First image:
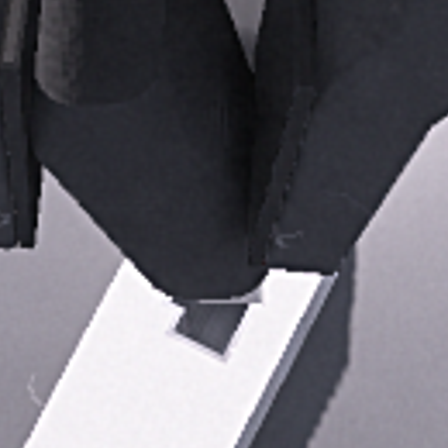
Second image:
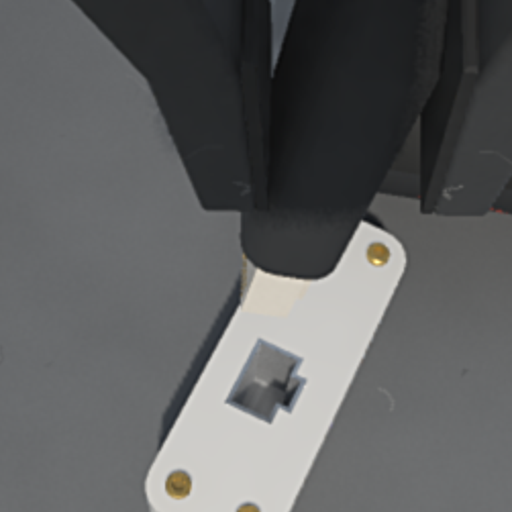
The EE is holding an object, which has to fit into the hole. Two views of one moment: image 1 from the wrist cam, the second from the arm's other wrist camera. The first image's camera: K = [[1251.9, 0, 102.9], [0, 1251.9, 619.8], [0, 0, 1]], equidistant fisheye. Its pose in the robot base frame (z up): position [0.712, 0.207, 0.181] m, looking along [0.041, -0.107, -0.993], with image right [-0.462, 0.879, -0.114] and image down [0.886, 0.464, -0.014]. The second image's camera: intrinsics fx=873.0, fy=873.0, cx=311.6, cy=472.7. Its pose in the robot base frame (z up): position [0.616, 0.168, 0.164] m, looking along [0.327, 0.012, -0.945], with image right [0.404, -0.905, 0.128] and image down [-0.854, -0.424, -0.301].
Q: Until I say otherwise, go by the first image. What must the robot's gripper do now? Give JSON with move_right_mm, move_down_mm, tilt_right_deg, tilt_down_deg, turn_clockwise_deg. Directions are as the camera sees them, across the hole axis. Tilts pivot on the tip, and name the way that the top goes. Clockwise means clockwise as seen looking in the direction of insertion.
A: {"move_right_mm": -2.2, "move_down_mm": -2.5, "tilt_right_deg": 8, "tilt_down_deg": -1, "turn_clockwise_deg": 23}
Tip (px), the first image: [234, 250]
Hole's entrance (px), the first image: [219, 302]
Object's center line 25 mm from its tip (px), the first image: [189, 170]
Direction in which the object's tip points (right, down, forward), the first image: [0.25, -0.01, 0.97]
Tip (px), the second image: [264, 279]
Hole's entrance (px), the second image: [264, 380]
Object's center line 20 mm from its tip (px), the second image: [300, 193]
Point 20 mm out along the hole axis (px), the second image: [274, 327]
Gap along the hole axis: 29.9 mm
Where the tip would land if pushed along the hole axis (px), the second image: [251, 367]
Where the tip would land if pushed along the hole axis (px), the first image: [237, 321]

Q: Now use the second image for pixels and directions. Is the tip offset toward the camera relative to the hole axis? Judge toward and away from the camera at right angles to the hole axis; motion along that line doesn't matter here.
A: No
